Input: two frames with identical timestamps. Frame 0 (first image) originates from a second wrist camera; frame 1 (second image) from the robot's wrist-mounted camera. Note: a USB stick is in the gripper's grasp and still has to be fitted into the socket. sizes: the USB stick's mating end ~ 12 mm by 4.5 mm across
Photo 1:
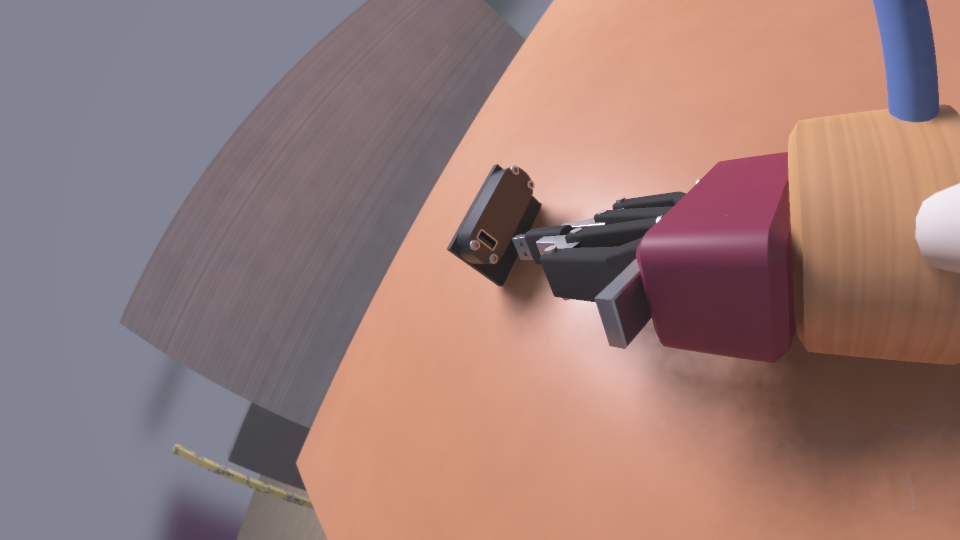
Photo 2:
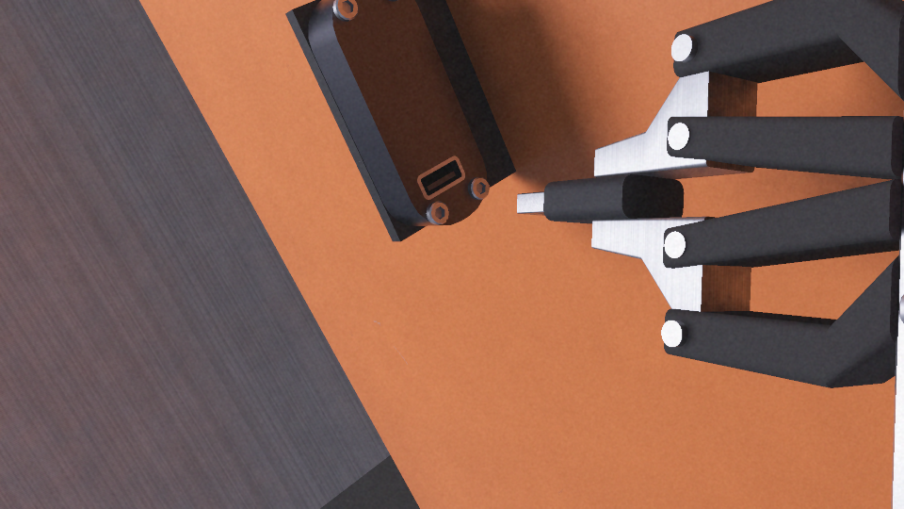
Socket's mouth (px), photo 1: [487, 239]
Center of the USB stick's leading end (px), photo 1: [519, 247]
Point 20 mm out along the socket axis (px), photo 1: [507, 238]
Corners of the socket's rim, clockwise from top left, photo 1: [481, 230], [496, 242], [492, 249], [477, 237]
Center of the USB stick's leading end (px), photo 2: [537, 205]
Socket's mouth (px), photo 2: [441, 177]
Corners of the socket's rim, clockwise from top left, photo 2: [419, 179], [455, 159], [462, 176], [427, 196]
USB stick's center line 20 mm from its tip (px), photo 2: [597, 201]
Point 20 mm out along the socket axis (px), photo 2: [484, 172]
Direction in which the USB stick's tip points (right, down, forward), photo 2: [-0.54, -0.01, 0.84]
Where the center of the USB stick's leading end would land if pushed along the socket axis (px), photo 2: [447, 210]
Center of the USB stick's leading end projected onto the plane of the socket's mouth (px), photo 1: [477, 249]

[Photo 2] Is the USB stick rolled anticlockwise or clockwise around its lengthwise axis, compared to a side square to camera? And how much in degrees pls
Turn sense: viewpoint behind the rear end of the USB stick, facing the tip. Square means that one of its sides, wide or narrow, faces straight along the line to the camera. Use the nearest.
6.4° clockwise

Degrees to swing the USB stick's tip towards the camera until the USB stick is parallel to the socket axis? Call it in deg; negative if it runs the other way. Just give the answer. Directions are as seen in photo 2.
0.0

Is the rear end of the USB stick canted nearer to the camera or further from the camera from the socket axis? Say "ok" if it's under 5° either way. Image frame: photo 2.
ok

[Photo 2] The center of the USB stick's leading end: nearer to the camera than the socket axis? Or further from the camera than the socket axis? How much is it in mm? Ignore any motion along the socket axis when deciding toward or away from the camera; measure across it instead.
0.9 mm further

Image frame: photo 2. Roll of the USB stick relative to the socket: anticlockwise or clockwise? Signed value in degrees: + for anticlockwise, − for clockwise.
-30.5

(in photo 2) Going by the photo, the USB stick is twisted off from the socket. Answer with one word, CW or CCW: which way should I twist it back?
CCW
